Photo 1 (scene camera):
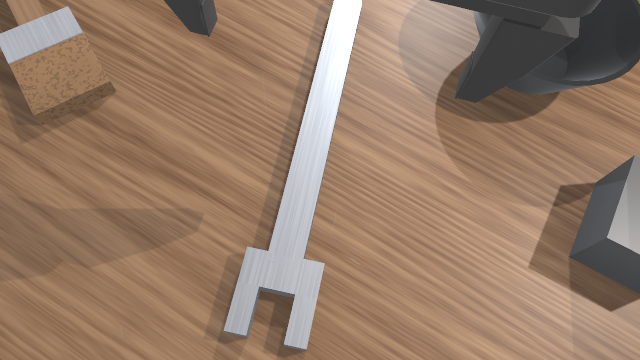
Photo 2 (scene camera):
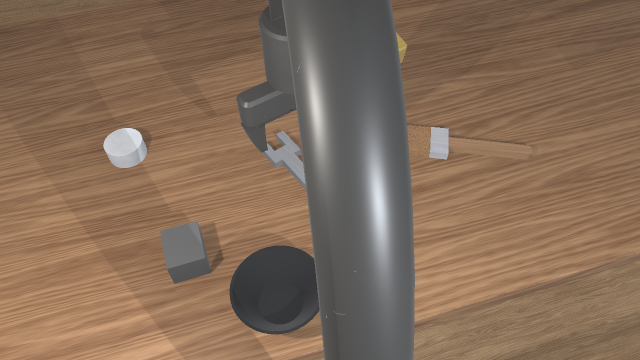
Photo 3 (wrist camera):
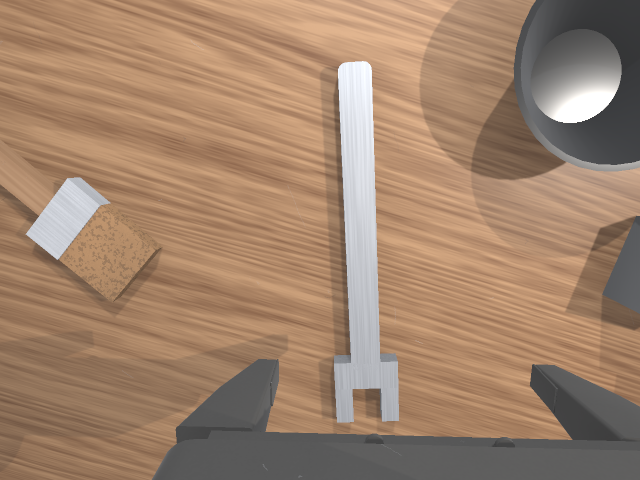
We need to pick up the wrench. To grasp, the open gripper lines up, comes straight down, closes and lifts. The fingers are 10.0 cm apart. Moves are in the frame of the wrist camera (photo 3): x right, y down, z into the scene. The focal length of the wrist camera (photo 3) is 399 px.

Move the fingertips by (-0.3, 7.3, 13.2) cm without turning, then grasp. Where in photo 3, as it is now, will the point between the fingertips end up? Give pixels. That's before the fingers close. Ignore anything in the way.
(362, 412)

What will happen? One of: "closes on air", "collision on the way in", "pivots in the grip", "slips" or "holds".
pivots in the grip
